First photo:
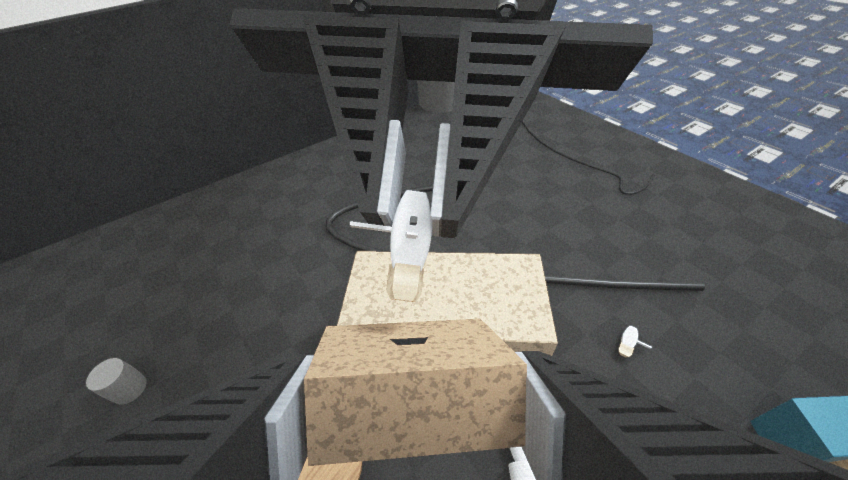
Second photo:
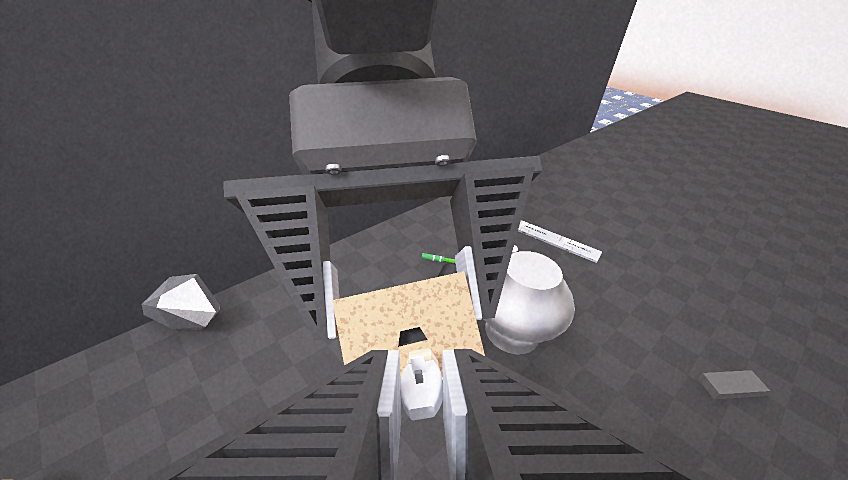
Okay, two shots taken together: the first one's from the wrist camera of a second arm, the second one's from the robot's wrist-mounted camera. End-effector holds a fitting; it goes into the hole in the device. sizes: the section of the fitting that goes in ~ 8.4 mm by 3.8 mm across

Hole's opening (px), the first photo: [410, 341]
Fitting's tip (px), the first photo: [403, 300]
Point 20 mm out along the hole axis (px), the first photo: [408, 249]
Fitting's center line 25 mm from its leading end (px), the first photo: [415, 196]
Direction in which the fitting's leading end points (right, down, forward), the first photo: [-0.11, 0.97, -0.21]
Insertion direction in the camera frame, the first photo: [0.02, 1.00, 0.09]
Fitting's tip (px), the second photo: [421, 354]
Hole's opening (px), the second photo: [411, 336]
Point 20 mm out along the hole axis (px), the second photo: [418, 342]
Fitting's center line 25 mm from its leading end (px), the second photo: [422, 410]
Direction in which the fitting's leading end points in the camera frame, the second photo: [0.01, -0.14, 0.99]
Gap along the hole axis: 8.1 mm
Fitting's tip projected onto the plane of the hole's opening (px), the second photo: [418, 350]
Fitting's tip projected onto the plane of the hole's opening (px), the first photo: [404, 334]
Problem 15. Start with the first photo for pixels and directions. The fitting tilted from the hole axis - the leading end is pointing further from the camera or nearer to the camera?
Nearer
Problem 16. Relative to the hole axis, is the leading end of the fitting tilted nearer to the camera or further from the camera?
Nearer
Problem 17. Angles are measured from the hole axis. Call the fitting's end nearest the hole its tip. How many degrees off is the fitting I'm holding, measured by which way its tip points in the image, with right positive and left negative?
-7.9°
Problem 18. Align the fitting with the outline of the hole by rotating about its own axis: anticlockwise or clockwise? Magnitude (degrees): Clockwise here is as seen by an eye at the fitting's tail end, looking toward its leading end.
Anticlockwise, 1.8°
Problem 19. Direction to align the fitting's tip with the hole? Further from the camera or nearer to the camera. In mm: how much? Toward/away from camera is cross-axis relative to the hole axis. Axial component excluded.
Nearer, 4.3 mm
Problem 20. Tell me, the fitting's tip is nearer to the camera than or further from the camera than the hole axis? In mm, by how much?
Further, 4.3 mm
